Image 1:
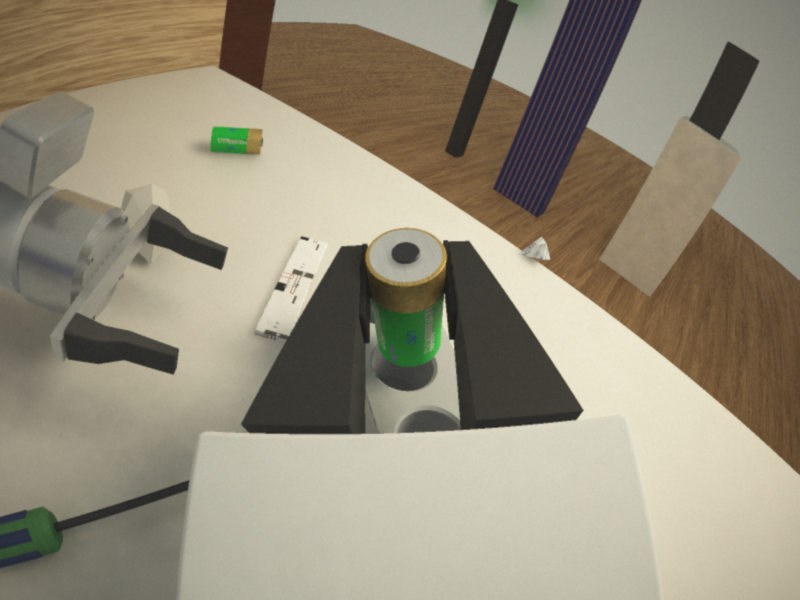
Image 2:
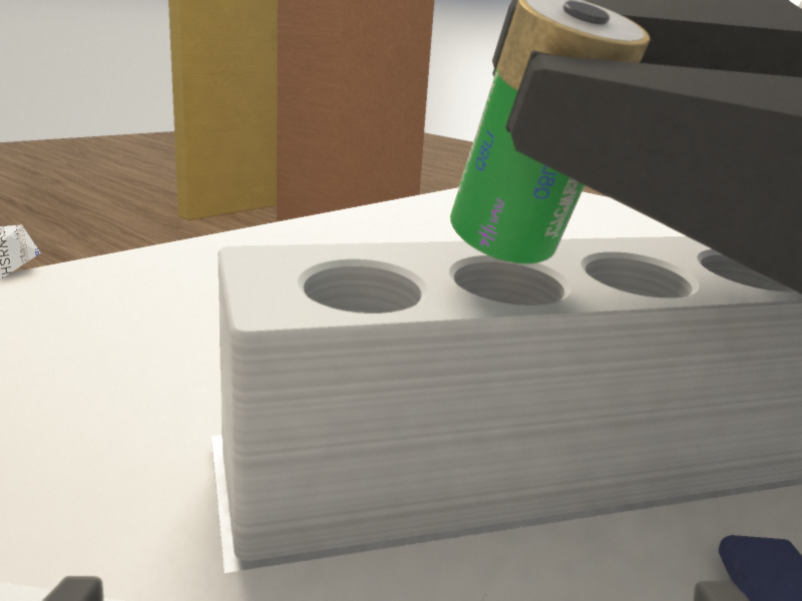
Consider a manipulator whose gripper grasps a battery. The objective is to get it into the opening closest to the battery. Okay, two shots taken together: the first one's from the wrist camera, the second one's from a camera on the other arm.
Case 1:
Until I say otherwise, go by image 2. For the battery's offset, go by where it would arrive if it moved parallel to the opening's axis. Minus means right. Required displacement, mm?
-3.3 mm

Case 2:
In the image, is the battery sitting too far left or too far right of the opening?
Left

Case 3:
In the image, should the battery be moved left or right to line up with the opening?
Right

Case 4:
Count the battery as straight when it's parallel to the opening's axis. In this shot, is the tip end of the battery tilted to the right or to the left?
It's tilted to the left.

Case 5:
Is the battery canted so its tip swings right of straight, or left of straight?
Left

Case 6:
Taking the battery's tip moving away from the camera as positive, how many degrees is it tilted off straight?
11°
